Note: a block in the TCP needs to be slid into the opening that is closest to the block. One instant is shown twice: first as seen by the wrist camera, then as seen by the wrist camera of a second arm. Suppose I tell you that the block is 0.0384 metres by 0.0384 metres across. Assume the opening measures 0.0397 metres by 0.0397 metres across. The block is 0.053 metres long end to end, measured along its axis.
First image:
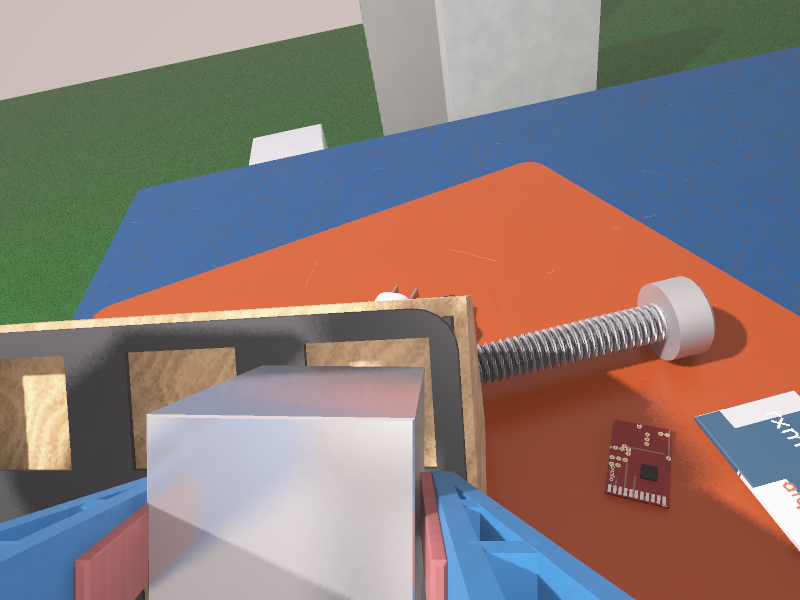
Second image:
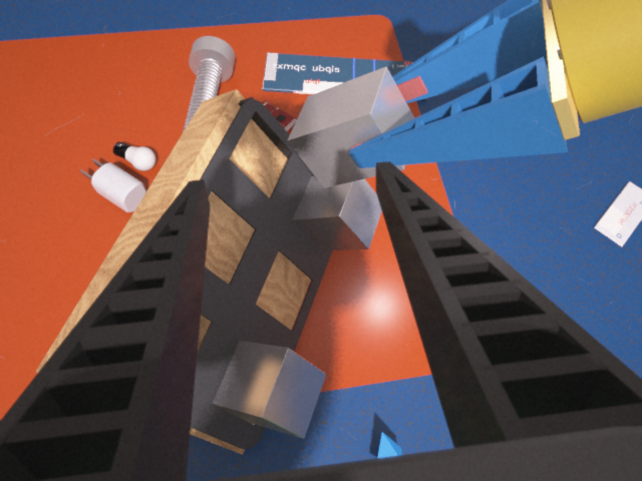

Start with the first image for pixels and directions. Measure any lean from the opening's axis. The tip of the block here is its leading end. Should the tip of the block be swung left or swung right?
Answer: It should be swung right.

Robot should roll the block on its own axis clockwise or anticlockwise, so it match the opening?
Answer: anticlockwise

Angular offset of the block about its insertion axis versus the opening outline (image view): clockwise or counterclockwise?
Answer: clockwise

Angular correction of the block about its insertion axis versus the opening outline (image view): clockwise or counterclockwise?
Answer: counterclockwise

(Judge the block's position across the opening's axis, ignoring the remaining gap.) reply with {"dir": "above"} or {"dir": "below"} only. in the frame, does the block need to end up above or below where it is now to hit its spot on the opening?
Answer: {"dir": "above"}

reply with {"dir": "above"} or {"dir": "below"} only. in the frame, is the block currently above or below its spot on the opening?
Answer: {"dir": "below"}

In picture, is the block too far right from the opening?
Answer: Yes

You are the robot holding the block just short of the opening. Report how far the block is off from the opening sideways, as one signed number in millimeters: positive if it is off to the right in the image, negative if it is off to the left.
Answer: +3.6 mm

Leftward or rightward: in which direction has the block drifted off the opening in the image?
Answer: Rightward
